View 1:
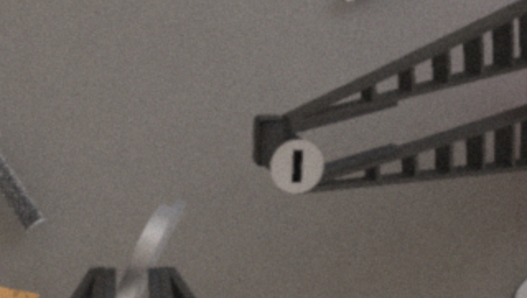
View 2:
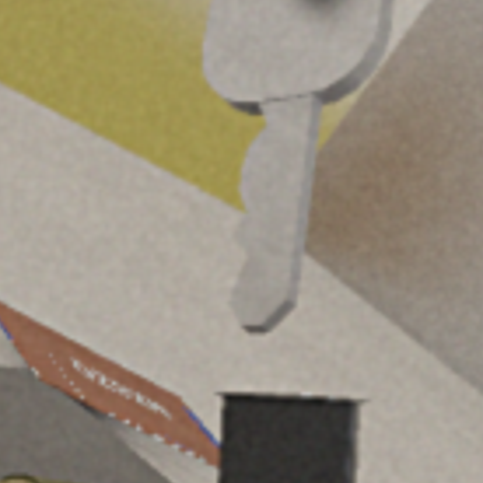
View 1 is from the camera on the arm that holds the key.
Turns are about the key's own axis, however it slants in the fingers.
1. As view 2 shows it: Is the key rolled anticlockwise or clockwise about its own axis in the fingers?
Anticlockwise

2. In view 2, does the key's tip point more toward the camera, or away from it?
Toward
